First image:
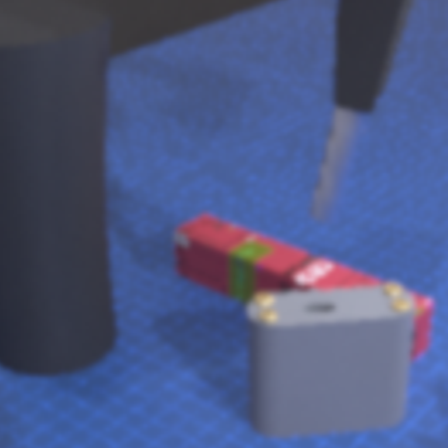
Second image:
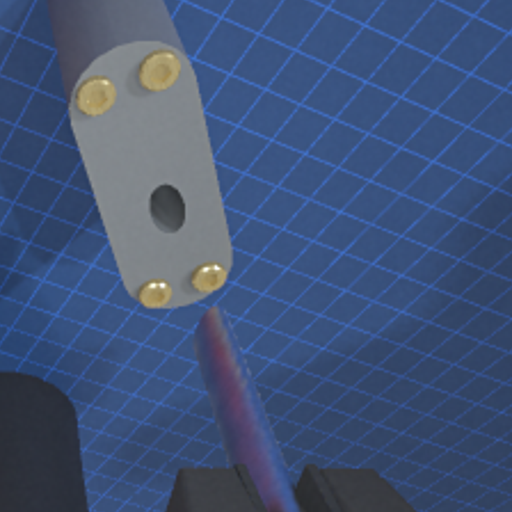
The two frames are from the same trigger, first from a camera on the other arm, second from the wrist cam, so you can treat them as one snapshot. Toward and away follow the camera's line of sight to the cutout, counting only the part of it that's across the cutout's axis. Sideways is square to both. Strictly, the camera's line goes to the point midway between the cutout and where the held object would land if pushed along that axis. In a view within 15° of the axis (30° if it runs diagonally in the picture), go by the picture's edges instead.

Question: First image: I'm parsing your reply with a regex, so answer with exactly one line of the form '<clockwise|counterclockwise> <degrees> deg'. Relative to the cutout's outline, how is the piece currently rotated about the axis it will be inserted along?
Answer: clockwise 25 deg
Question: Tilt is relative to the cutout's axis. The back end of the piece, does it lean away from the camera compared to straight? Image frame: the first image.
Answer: Yes
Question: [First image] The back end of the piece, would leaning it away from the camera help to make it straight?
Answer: No
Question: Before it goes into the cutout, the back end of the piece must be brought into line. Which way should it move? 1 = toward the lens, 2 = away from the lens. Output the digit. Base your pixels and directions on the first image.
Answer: 1
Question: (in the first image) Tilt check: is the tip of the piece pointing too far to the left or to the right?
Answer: left
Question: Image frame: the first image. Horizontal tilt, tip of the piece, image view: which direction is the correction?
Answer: Right
